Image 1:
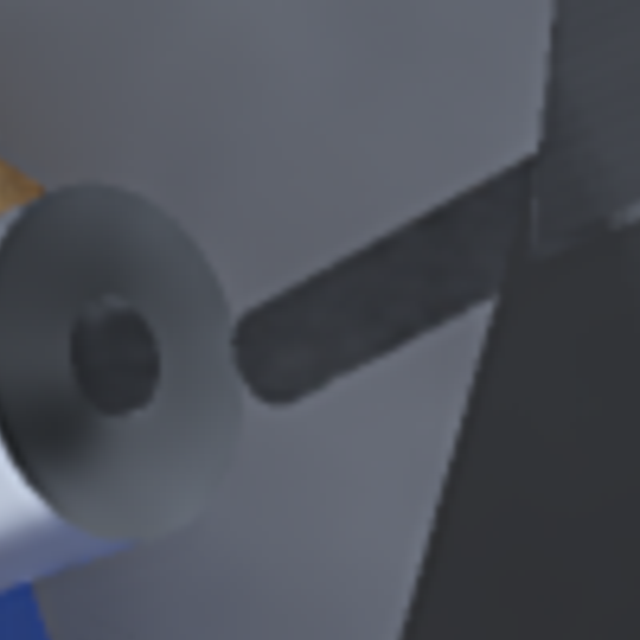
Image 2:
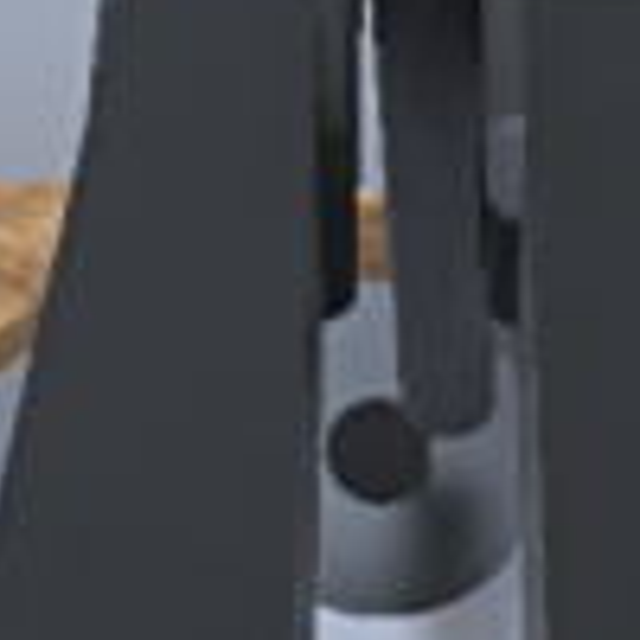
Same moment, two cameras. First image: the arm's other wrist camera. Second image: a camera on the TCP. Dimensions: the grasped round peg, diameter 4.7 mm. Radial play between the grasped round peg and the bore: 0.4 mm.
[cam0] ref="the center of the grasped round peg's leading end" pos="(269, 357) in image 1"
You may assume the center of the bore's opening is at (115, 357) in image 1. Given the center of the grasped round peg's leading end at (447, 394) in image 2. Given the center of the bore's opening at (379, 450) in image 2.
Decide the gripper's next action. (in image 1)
Swing the grasped round peg's tail end 5.9 degrees down in the image and 2.2 degrees toward the camera, pivoting on its tip. Shift the grasped round peg 2.4 mm up in the image and 2.3 mm toward the camera. Then guide it straight in.
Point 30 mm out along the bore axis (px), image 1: (605, 167)
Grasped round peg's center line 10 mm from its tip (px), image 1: (425, 273)
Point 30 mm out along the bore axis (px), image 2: (372, 133)
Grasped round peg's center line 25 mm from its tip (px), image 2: (429, 65)
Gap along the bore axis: 7.0 mm
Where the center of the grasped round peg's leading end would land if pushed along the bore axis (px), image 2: (446, 459)
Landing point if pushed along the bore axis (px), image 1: (165, 396)
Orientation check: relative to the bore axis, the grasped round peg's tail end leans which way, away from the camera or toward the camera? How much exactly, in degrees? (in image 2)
Away, 5.9 degrees
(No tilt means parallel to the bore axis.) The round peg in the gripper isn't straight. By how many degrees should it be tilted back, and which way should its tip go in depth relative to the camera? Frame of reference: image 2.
5.9°, tip away from the camera
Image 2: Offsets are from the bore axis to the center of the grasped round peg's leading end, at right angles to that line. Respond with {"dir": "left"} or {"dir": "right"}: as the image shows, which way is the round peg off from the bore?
{"dir": "right"}
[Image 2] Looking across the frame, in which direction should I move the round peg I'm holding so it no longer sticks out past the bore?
To the left.
